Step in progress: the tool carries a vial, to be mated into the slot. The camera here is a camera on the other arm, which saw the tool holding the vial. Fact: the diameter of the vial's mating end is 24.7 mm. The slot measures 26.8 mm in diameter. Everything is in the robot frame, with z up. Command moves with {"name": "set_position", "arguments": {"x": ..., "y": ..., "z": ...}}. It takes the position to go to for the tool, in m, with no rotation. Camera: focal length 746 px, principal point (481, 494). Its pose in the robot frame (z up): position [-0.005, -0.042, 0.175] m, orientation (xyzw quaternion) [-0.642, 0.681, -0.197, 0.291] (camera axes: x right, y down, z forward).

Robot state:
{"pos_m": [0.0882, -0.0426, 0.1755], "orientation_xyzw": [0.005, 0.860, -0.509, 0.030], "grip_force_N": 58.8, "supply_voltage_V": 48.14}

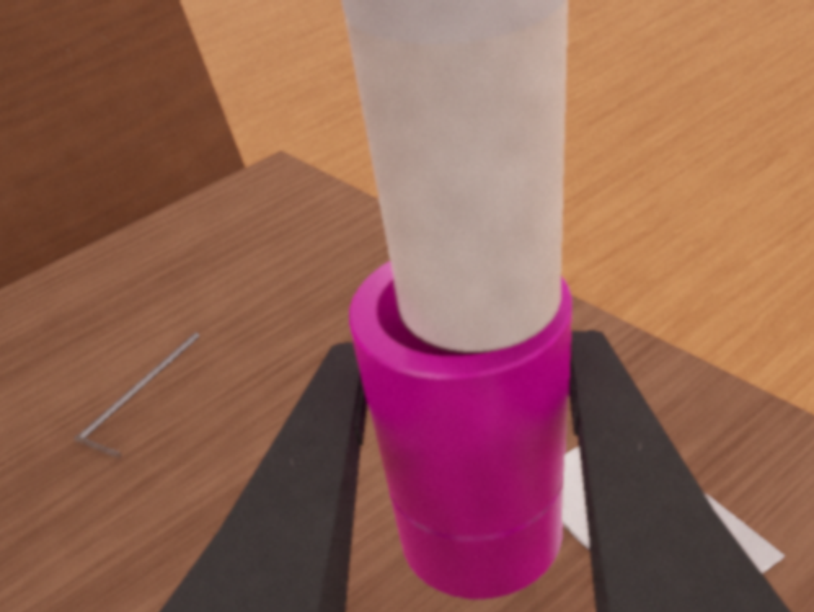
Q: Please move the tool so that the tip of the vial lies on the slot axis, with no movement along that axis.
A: {"name": "set_position", "arguments": {"x": 0.0908, "y": -0.0393, "z": 0.1758}}
